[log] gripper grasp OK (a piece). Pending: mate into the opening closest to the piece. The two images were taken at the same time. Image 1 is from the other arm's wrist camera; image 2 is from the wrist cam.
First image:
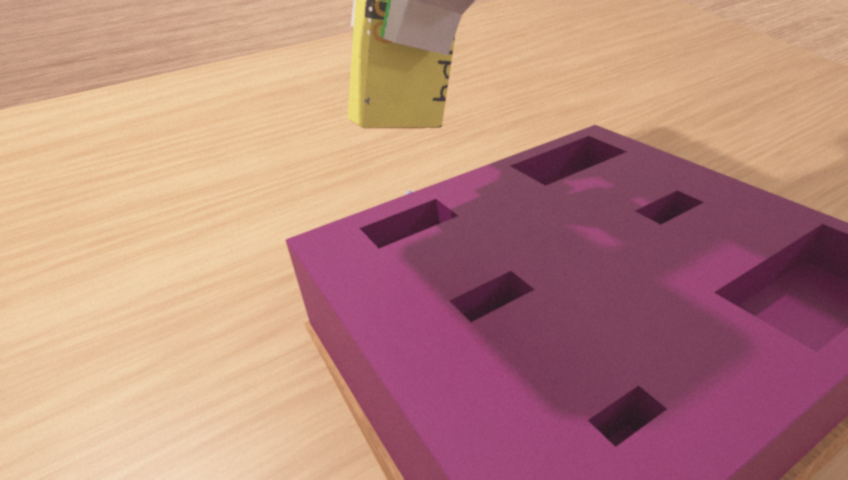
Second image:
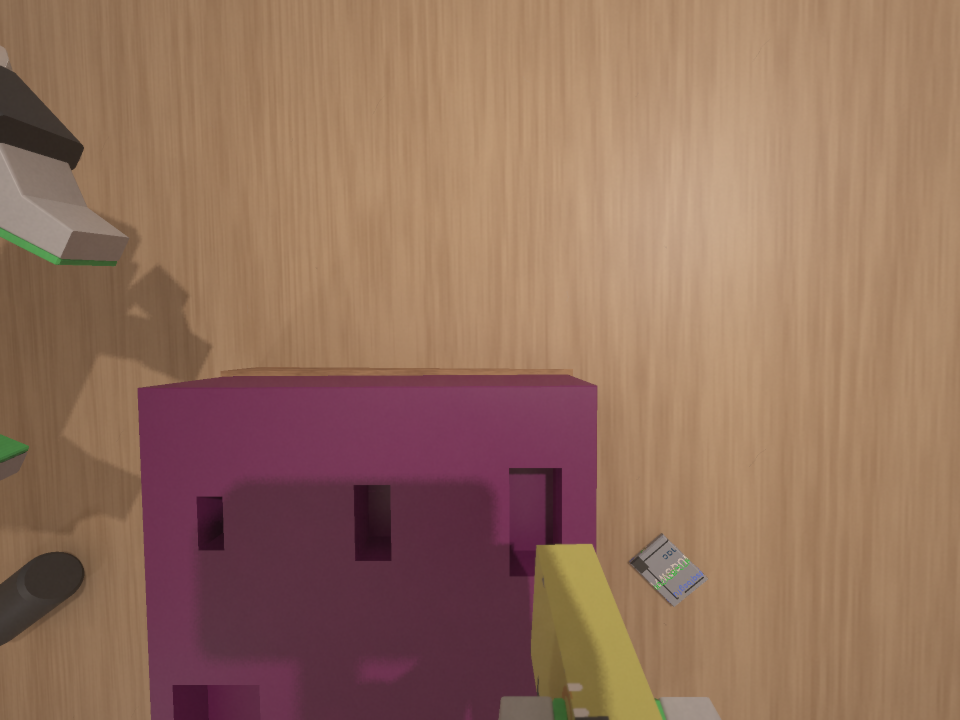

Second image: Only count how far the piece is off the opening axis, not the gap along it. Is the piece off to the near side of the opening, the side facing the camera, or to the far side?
near
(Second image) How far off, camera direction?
1.0 mm too close to the camera.
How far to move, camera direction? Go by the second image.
1.0 mm away from the camera.
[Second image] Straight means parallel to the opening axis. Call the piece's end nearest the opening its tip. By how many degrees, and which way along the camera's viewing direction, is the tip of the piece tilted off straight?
15° toward the camera
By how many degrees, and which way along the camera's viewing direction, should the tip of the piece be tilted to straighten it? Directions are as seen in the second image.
15° away from the camera
